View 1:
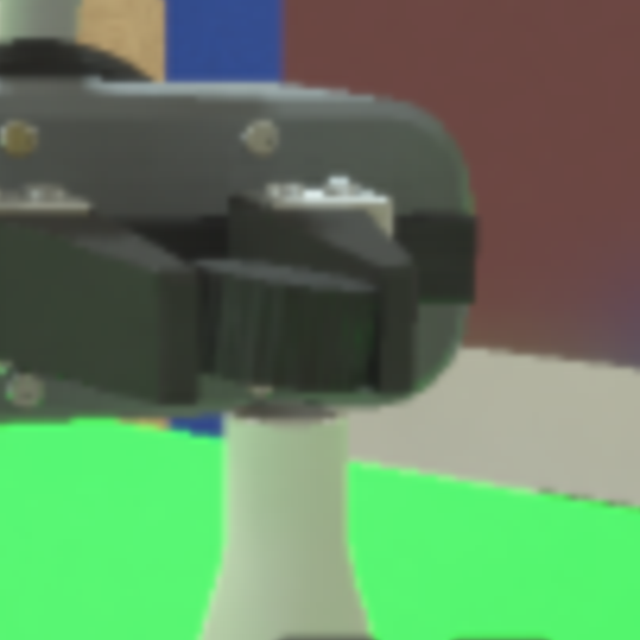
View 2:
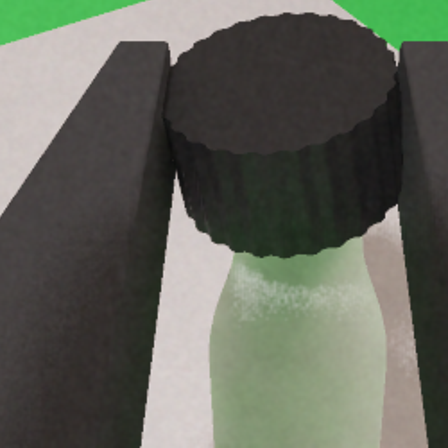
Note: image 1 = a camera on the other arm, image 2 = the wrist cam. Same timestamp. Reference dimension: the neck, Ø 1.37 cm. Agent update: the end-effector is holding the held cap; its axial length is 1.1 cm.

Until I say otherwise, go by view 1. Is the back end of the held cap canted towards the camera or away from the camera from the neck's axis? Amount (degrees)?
Away, 2°
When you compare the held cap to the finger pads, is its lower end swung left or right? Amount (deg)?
Left, 8°
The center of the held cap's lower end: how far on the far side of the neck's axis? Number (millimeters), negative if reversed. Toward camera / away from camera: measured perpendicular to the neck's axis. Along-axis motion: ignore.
+7.7
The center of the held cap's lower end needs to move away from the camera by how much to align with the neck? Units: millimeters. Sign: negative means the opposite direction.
-7.7
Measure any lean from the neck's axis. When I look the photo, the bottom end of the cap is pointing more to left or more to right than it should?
left
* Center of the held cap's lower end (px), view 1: (272, 375)
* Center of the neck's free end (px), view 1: (287, 412)
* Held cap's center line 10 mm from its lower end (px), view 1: (284, 287)
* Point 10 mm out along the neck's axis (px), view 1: (287, 322)
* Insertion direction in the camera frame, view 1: [-0.02, 0.96, 0.26]
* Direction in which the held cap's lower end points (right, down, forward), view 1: [-0.15, 0.96, 0.22]
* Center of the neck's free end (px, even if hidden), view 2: (299, 145)
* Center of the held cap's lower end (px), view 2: (294, 175)
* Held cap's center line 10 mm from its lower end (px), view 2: (279, 89)
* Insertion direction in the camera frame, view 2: [-0.01, 0.85, 0.53]
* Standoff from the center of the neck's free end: 2.8 mm
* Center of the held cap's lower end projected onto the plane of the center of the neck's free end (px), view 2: (294, 198)
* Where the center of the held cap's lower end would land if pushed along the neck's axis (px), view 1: (272, 399)
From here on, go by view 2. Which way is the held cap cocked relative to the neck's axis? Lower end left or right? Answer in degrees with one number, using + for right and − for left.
+8
